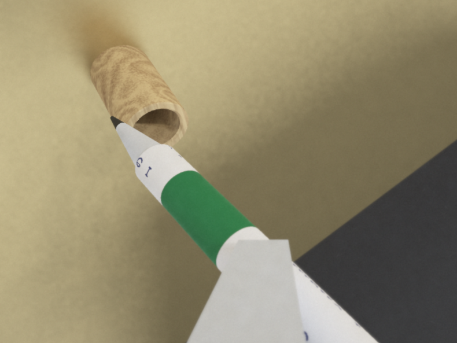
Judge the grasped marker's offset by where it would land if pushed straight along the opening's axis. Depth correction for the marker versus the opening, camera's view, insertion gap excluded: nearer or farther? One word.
farther
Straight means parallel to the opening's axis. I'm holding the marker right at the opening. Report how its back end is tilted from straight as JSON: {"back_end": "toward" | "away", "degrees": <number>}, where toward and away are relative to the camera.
{"back_end": "toward", "degrees": 7}
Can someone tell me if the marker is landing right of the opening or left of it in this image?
It's landing left of it.
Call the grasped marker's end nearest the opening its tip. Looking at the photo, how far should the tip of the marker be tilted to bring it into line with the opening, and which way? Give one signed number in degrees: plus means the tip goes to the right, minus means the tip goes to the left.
9°
